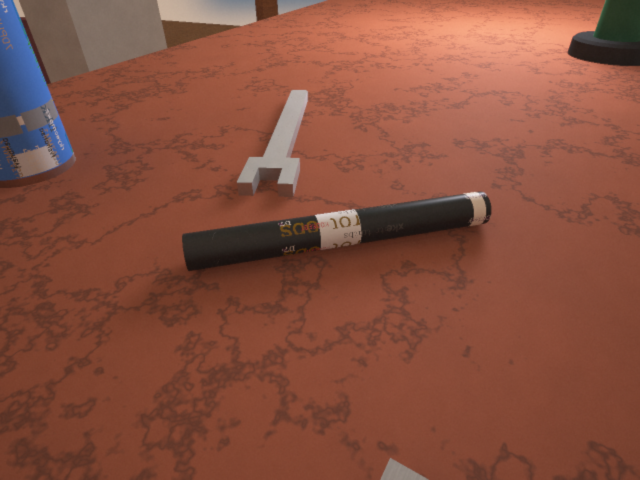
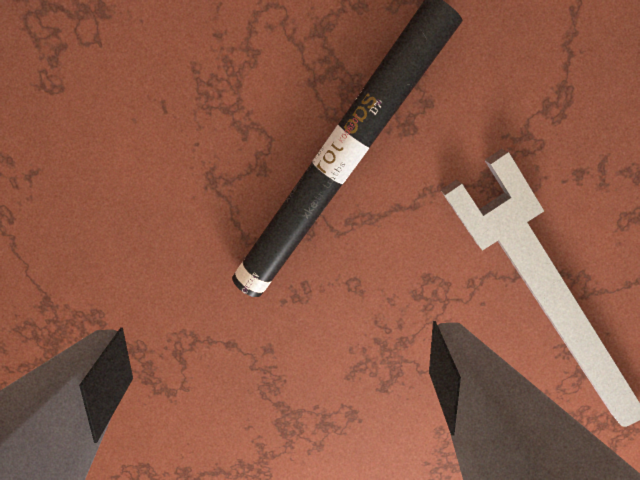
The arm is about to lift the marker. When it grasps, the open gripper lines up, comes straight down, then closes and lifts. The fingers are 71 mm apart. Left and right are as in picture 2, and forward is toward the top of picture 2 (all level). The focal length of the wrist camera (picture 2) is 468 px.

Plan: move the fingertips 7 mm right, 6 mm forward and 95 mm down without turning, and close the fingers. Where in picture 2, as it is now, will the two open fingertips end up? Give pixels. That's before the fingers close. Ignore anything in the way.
(227, 207) and (397, 204)

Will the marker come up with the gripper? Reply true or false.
false
